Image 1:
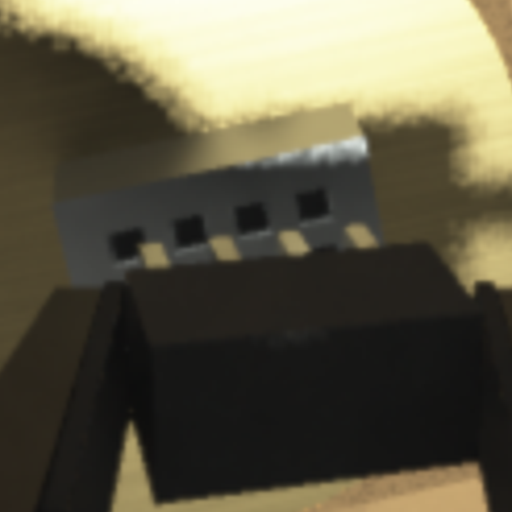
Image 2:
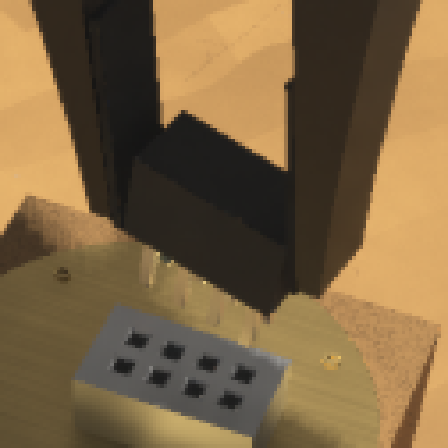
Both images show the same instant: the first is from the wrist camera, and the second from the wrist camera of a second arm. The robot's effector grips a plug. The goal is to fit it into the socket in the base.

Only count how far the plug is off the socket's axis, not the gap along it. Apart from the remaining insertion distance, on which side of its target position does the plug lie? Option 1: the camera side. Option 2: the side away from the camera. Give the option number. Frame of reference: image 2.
2
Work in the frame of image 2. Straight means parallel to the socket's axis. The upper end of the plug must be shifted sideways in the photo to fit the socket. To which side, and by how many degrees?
Left, 6°
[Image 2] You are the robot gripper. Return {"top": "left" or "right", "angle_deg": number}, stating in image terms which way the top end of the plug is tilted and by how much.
{"top": "right", "angle_deg": 6}
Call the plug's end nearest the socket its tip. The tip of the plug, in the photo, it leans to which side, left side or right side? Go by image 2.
left
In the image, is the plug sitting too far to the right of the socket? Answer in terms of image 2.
Yes
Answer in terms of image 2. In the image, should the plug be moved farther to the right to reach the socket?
No
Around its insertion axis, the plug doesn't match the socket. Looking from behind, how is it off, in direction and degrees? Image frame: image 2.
Clockwise by 11°
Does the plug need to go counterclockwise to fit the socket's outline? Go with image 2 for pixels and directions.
Yes
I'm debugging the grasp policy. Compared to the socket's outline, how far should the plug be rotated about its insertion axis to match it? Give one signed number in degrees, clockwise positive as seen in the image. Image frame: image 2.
-11°
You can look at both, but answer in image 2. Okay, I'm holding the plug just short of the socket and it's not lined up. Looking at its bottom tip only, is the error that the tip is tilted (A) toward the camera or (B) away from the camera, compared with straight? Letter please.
B
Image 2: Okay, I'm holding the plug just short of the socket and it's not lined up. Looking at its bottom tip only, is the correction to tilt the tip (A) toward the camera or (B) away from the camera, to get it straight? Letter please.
A
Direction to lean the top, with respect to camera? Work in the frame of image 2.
Away from the camera.
